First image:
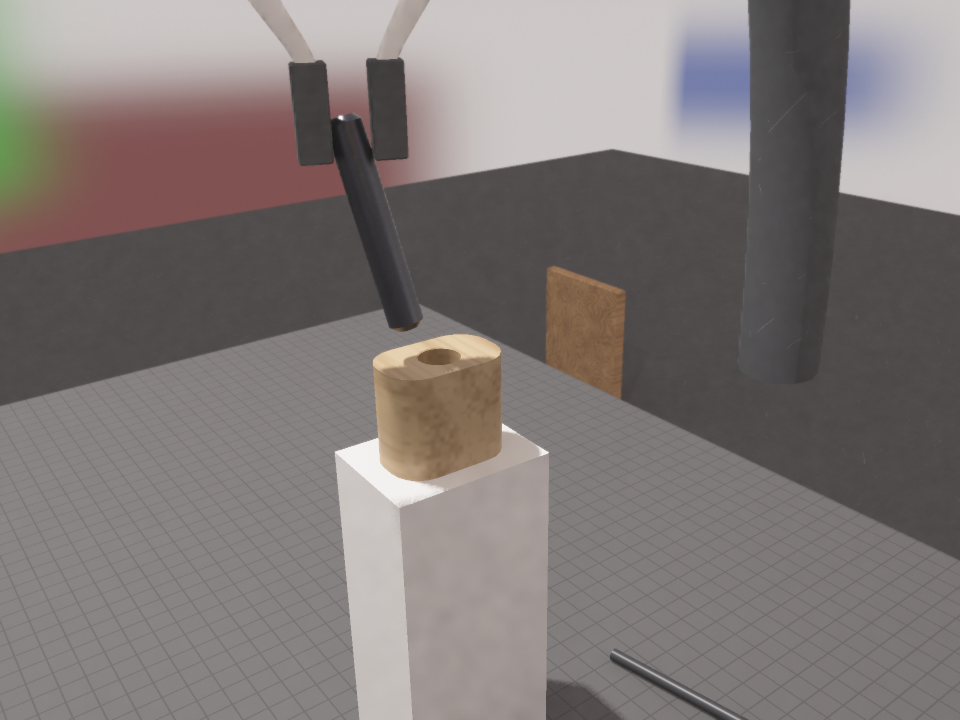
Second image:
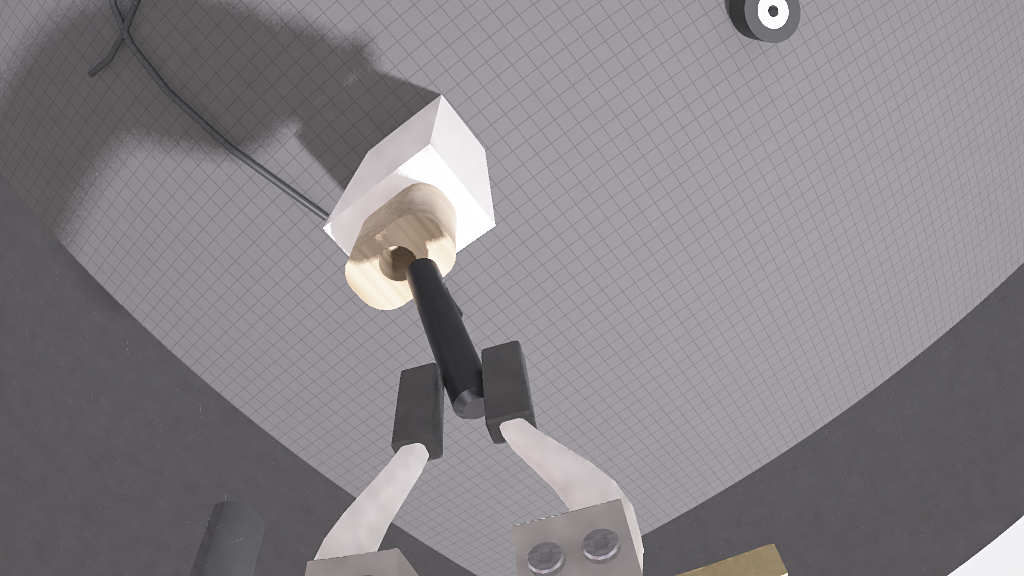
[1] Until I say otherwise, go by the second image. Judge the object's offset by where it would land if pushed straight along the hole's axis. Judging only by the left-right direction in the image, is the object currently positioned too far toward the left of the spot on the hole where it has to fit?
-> No

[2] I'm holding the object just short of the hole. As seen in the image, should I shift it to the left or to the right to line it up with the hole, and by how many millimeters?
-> To the left, 7.6 mm

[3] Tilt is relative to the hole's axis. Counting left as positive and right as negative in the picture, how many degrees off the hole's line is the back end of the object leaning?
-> -16°

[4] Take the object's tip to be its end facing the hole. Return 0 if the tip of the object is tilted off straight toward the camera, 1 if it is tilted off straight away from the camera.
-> 0

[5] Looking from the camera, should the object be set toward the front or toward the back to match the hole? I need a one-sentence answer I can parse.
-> It should be set toward the back.

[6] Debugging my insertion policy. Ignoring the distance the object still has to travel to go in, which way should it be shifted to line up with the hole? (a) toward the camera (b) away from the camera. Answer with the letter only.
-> b
